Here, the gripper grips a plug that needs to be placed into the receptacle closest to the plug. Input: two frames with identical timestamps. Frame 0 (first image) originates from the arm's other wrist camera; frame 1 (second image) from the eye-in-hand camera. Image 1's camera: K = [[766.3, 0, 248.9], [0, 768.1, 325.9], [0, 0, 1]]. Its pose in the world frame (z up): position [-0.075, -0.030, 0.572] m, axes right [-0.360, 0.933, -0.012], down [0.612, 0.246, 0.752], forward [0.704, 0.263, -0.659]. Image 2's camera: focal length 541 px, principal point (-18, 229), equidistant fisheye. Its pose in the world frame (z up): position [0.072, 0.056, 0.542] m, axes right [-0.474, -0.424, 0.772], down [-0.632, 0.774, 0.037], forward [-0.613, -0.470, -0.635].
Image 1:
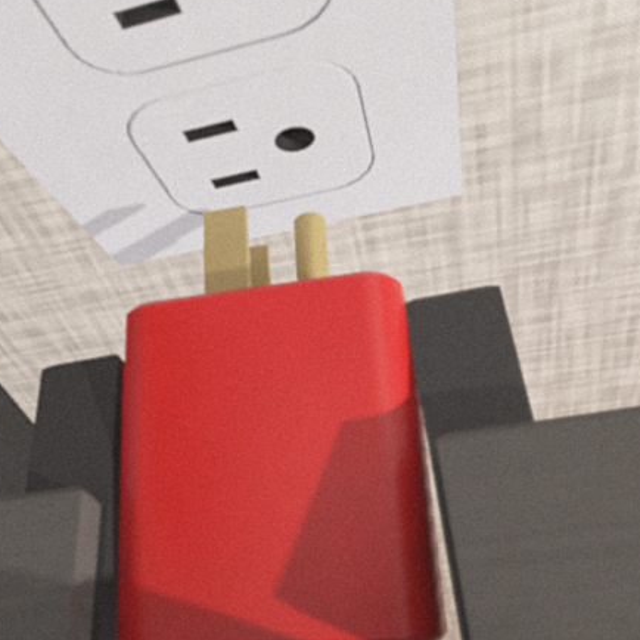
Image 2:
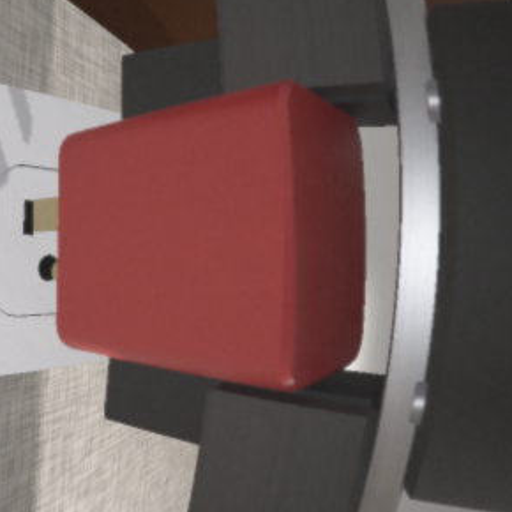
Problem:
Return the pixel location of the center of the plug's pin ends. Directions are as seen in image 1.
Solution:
(270, 224)

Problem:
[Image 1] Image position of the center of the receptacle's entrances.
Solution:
(256, 148)

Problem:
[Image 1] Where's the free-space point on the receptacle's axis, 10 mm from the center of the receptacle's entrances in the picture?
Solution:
(261, 205)

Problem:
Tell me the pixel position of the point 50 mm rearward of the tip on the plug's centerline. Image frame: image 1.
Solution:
(287, 574)

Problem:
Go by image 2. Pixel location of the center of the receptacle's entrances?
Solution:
(50, 241)

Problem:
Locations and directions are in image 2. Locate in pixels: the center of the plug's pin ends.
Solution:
(60, 242)

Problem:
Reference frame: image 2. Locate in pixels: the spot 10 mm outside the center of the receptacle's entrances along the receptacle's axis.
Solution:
(80, 243)

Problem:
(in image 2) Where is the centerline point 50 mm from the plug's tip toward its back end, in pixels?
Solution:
(282, 237)

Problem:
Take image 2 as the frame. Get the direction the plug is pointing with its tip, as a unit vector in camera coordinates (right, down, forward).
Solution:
[-0.51, 0.03, 0.86]

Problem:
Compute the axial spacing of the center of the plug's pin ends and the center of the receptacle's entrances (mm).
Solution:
10 mm

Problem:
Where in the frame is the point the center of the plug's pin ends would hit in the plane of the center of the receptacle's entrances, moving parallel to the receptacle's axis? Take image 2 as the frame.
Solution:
(30, 240)

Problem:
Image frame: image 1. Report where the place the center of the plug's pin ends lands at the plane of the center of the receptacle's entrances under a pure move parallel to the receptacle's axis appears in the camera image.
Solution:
(265, 169)

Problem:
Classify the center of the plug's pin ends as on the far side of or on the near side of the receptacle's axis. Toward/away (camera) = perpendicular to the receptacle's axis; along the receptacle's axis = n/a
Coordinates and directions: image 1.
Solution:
Far side

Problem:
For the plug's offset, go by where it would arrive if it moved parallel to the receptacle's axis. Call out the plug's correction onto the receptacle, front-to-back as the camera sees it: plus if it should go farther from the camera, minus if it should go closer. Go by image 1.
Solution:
-5 mm

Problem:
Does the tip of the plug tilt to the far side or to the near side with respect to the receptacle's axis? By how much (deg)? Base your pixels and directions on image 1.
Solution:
Near side, 3°

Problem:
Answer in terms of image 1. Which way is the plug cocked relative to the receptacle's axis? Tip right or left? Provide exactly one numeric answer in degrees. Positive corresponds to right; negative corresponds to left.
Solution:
+3

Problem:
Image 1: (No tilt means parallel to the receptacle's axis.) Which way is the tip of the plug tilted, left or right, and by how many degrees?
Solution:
Right, 3 degrees

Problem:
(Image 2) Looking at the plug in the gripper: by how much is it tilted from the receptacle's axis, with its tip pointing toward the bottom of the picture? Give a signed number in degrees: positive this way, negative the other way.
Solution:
+3

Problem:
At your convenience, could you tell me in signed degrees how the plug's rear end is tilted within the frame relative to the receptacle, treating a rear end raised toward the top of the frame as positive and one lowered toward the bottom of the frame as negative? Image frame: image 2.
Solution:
+3°

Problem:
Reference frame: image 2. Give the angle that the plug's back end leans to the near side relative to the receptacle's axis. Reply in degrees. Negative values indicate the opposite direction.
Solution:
+2

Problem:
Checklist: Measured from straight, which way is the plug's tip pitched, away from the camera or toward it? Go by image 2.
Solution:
The tip is pitched 2° away from the camera.
